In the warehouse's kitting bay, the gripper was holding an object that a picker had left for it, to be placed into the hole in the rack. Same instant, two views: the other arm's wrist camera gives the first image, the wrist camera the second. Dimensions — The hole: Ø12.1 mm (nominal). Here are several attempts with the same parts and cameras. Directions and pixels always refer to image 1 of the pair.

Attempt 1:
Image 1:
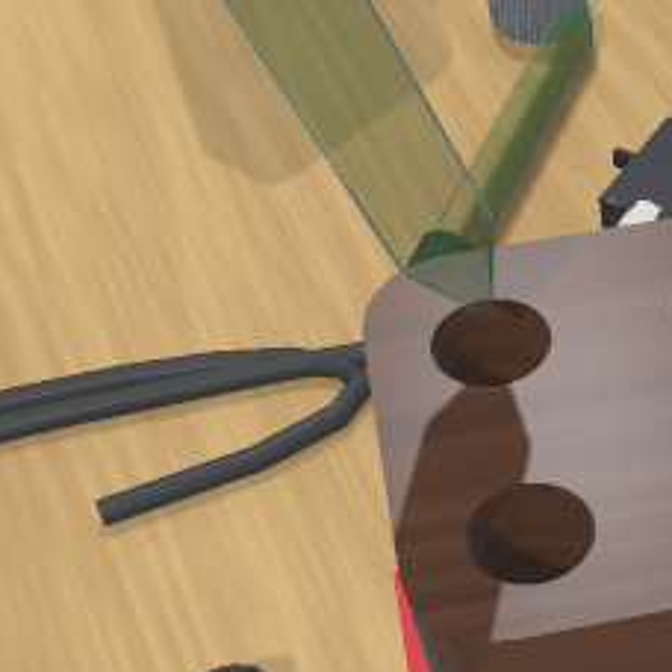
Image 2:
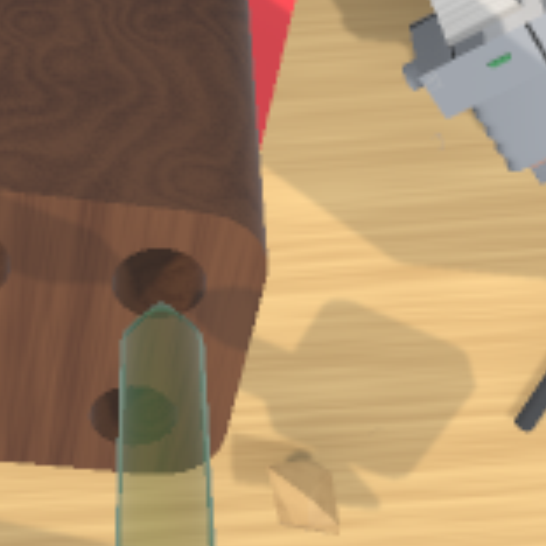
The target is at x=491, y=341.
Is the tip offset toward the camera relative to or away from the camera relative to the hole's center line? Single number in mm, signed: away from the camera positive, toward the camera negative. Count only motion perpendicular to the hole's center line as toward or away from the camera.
0

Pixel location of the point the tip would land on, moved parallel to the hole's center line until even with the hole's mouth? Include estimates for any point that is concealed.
x=489, y=340

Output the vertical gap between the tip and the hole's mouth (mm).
5

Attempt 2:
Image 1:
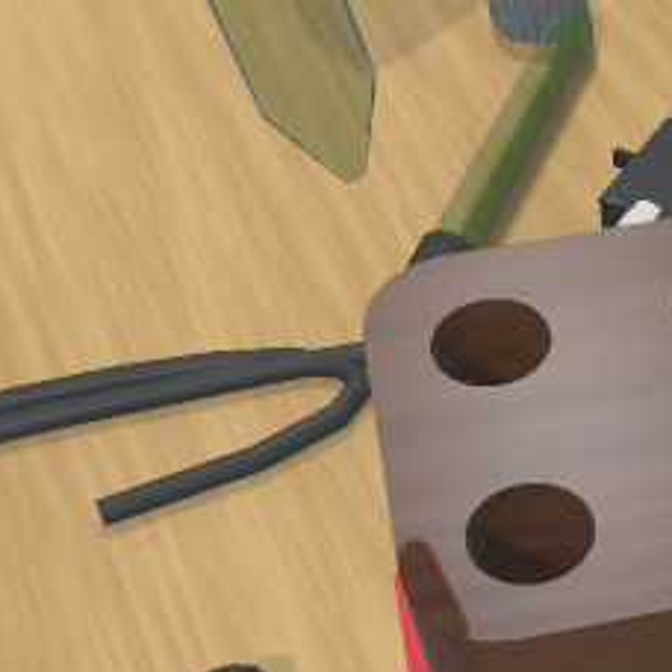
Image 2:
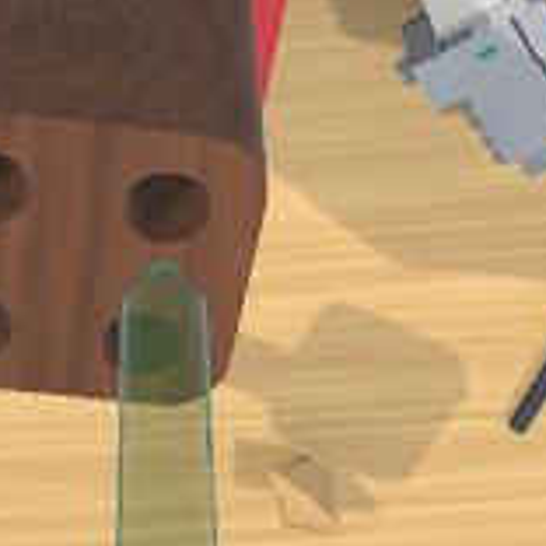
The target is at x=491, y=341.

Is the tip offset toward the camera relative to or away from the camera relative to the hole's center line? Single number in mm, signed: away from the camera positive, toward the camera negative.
-2

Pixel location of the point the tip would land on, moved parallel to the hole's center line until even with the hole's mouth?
x=406, y=370

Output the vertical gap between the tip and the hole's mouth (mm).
25

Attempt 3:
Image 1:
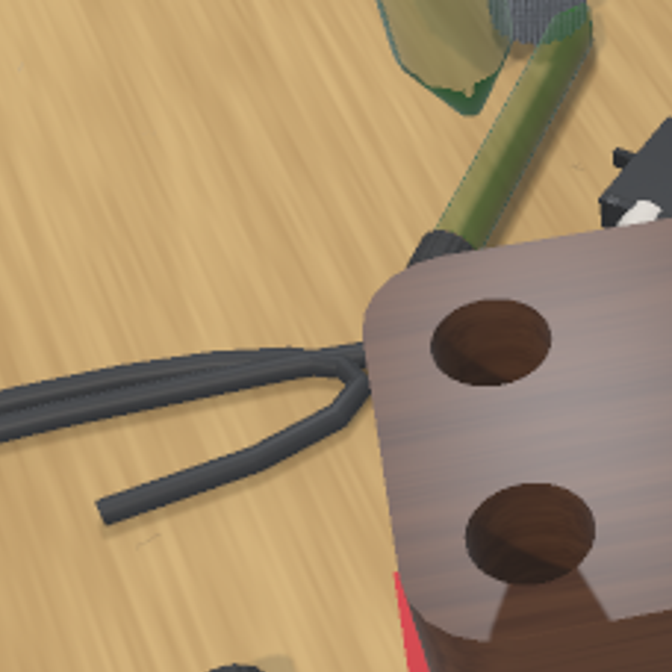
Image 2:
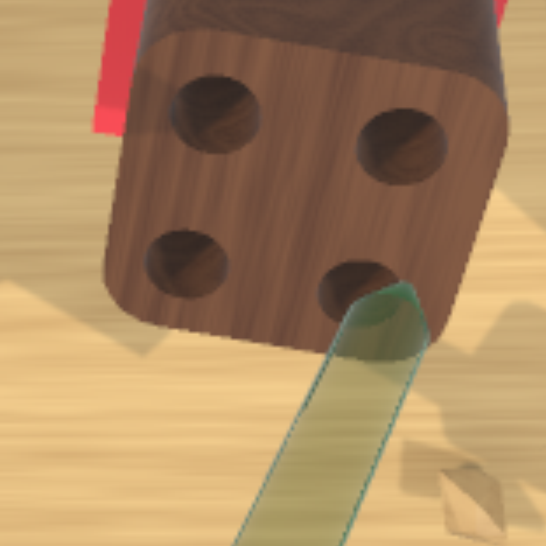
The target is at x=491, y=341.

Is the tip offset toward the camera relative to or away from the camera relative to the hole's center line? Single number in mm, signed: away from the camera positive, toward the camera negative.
0

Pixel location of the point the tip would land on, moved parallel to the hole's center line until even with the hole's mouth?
x=514, y=335

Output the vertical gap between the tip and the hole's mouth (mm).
28
